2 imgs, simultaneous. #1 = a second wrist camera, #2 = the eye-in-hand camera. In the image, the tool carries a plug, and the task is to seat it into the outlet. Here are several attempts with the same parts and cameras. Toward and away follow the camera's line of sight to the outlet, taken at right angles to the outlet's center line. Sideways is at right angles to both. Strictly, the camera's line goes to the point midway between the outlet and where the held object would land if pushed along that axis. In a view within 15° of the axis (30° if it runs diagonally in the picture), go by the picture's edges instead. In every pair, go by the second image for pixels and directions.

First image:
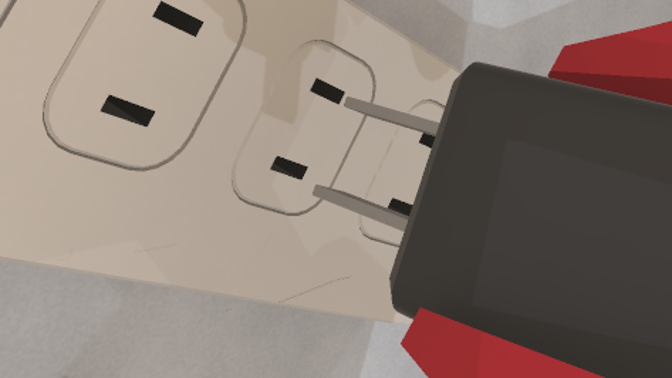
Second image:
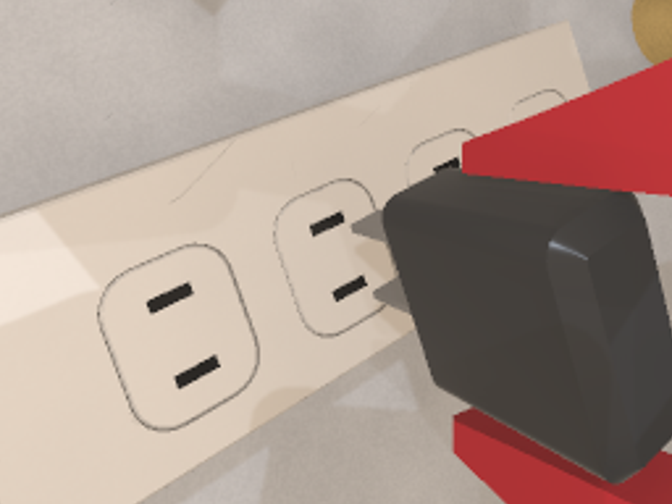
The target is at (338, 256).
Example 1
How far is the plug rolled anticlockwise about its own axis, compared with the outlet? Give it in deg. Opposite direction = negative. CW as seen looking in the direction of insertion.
2.8
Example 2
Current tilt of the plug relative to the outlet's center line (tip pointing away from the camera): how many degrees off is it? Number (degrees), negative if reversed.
-1.6
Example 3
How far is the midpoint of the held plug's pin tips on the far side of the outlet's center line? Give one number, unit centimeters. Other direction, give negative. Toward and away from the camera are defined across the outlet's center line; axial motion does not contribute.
0.19
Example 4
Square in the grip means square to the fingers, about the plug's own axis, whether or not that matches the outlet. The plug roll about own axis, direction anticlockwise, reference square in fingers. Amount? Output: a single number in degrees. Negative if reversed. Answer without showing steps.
22.4
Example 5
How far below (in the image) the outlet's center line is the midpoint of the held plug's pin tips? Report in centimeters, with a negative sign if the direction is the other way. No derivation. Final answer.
-0.11

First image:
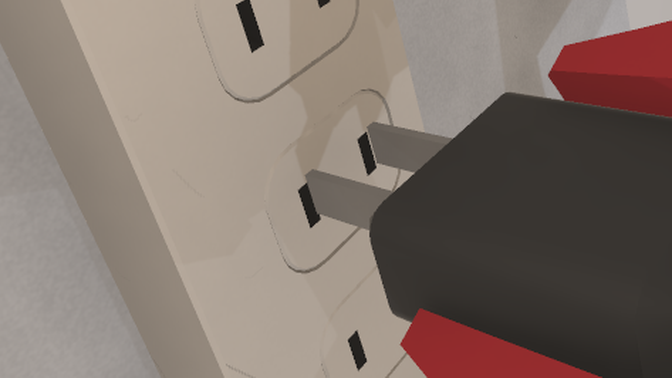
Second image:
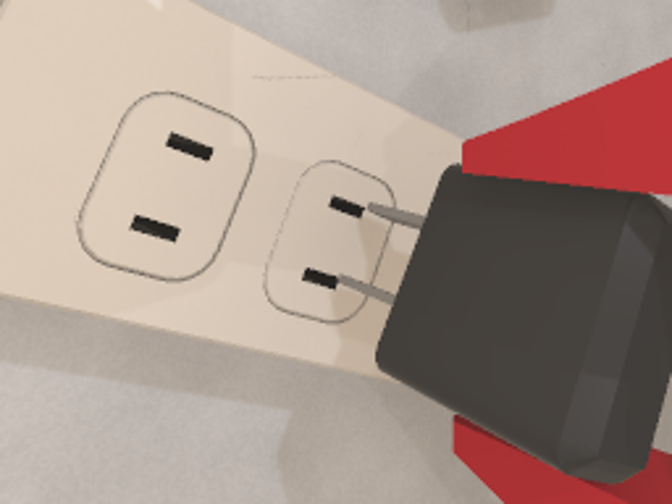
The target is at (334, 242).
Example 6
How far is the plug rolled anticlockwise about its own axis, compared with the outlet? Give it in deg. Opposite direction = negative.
-2.7
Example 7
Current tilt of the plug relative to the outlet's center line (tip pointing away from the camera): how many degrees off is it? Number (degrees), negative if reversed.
-3.3
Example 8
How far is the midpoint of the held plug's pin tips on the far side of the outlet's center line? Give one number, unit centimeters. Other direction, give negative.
0.42
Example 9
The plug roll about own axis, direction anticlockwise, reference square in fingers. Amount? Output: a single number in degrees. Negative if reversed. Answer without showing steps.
-23.2

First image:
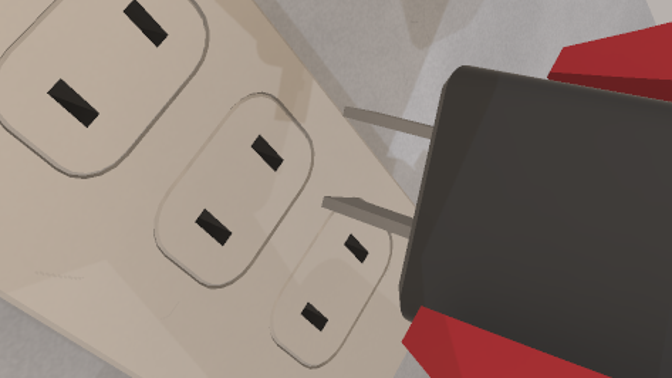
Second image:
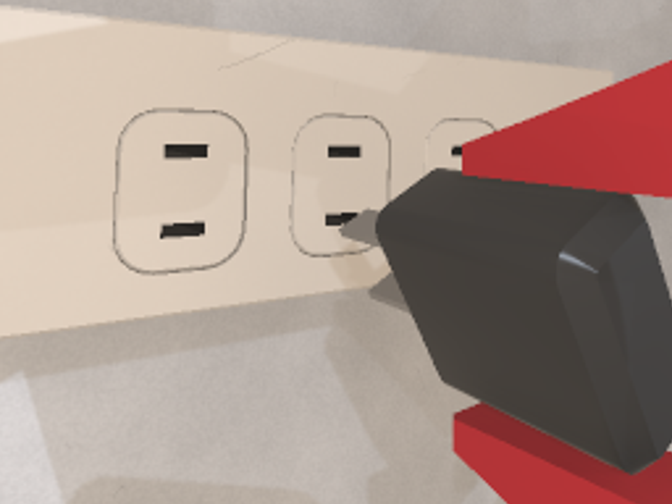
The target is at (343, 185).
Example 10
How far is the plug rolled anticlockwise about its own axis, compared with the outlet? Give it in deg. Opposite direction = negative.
29.7
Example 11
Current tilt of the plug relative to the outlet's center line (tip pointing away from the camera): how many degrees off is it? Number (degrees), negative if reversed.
-2.2
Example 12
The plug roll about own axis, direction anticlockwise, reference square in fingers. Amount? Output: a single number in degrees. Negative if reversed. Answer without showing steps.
29.7
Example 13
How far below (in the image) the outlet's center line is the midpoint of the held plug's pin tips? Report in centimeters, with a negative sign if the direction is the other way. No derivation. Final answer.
1.05

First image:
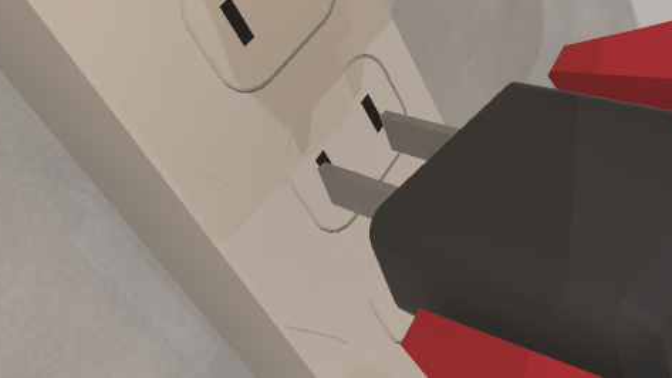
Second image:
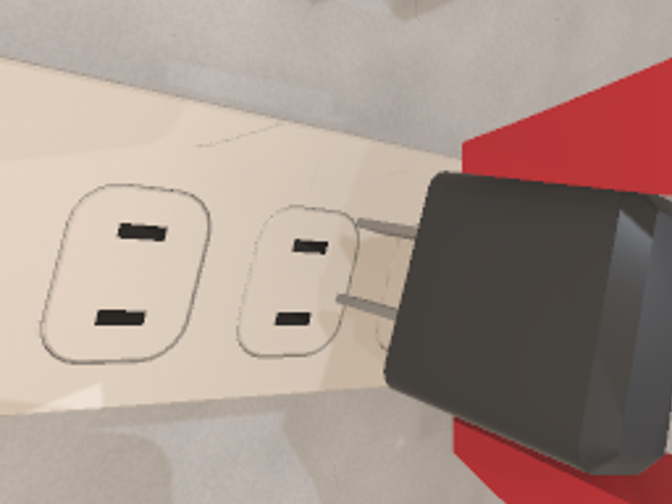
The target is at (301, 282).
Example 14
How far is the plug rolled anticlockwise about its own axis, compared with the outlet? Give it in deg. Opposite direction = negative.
-8.3
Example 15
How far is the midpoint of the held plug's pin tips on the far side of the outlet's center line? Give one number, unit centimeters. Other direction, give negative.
0.24
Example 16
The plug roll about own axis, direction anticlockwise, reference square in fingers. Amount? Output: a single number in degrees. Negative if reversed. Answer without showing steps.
-18.0
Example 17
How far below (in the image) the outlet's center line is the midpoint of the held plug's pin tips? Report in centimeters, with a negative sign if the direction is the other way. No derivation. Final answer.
-0.74
